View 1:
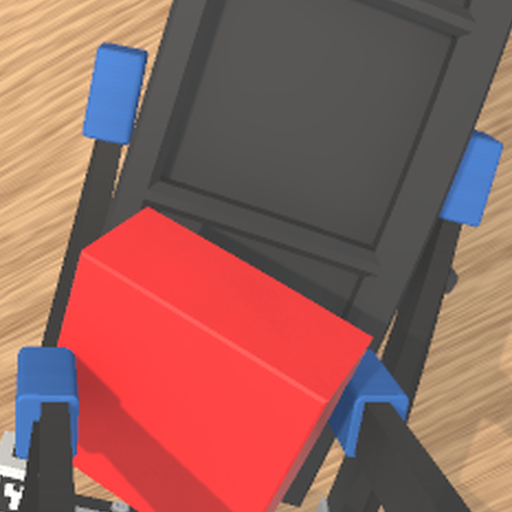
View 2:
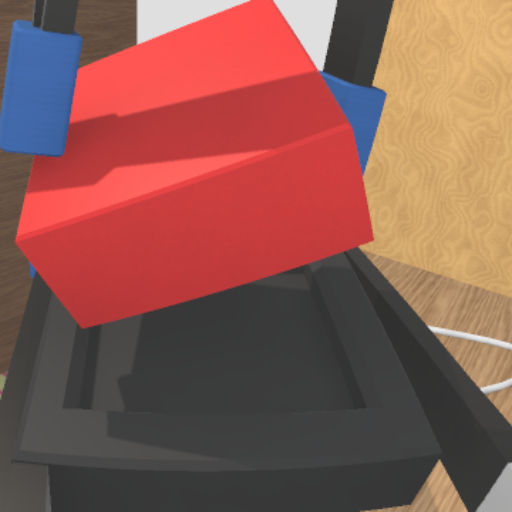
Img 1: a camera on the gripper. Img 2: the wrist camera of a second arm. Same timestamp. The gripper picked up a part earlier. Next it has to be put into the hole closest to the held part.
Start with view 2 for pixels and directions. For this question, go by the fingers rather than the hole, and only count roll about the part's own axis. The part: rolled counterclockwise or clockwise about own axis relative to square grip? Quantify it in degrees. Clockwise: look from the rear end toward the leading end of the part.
Clockwise, 11°

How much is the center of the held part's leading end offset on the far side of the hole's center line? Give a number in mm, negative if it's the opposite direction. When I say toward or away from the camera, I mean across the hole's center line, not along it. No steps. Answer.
5.9

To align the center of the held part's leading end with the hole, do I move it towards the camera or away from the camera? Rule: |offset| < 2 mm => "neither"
Towards

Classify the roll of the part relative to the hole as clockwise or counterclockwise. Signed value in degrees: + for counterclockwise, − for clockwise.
-1

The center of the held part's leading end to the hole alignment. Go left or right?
Right

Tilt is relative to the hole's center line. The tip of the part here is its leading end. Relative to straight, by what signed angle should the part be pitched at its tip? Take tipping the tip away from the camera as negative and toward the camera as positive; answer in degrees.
+18°

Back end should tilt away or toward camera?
away
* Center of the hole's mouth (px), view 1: (222, 343)
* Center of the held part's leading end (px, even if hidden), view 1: (219, 364)
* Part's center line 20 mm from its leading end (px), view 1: (168, 416)
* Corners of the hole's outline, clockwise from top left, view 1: (150, 210), (365, 280), (282, 460), (86, 401)
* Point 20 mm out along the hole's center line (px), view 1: (223, 388)
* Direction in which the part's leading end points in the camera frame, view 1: [0.60, -0.41, 0.68]
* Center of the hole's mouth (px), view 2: (216, 313)
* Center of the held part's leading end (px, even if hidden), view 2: (208, 193)
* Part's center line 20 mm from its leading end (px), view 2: (170, 108)
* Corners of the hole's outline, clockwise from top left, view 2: (99, 243), (307, 249), (370, 400), (76, 400)
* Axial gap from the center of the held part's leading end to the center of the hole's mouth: 23.2 mm
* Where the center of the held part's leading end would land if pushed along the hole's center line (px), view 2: (197, 293)
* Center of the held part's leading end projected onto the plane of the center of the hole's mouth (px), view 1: (217, 314)

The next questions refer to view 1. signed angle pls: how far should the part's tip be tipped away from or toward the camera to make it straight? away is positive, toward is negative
+3°

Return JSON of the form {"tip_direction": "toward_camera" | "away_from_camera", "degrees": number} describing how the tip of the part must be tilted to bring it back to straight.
{"tip_direction": "away_from_camera", "degrees": 3}

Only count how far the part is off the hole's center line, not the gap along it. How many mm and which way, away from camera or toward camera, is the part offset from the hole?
7.3 mm toward the camera.
